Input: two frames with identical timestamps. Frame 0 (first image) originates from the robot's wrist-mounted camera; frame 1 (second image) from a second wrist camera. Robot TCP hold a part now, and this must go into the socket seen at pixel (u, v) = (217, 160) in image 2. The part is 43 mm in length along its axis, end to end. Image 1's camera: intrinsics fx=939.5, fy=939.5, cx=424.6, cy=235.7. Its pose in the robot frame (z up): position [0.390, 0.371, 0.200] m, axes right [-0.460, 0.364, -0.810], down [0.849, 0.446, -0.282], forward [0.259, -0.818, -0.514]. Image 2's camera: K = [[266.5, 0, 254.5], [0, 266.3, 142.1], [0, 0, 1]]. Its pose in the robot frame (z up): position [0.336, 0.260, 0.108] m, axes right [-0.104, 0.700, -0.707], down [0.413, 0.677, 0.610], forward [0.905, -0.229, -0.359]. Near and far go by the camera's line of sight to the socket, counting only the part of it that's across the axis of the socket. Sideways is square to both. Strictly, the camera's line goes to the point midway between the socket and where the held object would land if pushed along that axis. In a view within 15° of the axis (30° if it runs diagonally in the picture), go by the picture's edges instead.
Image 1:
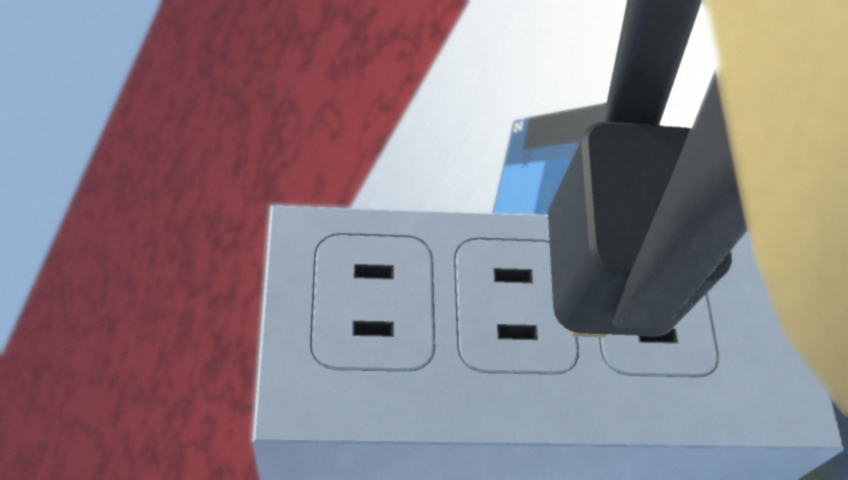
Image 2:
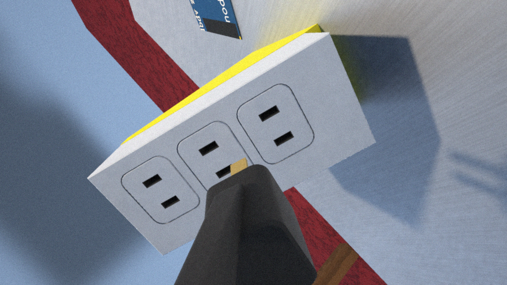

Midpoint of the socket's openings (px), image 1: (515, 303)
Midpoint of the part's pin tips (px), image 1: (585, 301)
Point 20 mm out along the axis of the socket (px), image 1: (534, 256)
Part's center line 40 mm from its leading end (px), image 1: (651, 203)
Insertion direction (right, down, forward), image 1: [-0.09, 0.50, 0.86]
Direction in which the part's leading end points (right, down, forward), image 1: [-0.10, 0.43, 0.90]
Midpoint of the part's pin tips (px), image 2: (247, 174)
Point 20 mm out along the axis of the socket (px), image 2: (213, 184)
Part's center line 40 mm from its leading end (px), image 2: (261, 262)
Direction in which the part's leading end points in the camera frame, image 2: [-0.11, -0.43, 0.90]
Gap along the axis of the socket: 13.6 mm
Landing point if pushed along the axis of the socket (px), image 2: (245, 159)
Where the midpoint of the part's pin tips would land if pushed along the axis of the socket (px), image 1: (568, 331)
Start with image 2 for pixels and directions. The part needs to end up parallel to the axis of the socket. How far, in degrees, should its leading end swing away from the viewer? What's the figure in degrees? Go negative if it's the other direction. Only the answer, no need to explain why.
3.7
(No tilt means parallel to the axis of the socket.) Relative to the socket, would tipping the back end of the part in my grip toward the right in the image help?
No
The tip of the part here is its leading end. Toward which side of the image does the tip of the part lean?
Left
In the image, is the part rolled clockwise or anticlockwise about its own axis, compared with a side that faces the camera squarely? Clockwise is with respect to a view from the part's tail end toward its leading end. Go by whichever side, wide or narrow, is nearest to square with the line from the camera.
Anticlockwise
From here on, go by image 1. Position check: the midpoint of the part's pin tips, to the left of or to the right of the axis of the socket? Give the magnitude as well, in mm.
Right, 12.0 mm
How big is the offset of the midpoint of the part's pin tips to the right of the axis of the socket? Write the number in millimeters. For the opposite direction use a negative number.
12.0
